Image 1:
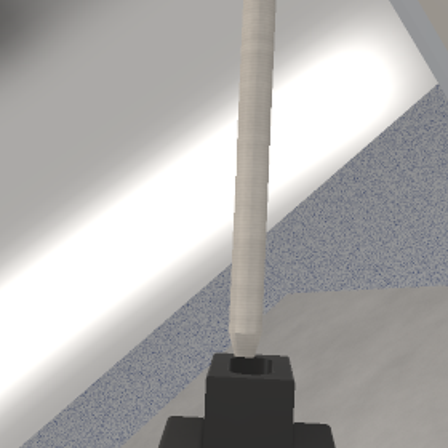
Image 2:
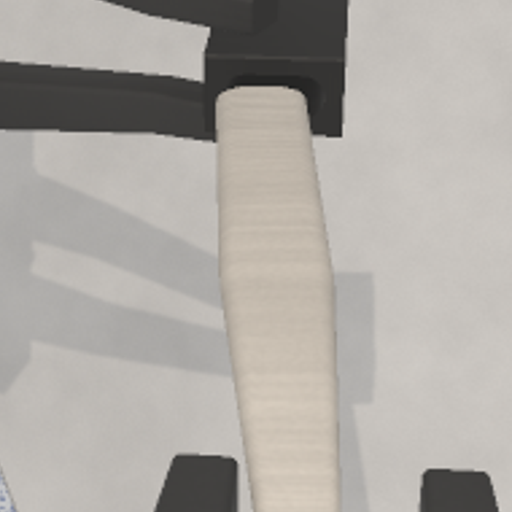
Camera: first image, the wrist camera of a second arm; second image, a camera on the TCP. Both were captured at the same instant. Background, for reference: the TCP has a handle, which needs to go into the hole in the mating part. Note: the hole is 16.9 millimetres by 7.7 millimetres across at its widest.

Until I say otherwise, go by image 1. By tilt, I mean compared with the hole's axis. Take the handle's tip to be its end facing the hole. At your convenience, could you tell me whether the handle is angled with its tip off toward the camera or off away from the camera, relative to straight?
Toward
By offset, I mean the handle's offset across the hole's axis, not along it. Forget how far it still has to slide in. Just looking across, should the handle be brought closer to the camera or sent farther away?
farther away
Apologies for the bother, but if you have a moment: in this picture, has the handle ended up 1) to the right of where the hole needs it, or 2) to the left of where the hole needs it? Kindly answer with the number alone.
2
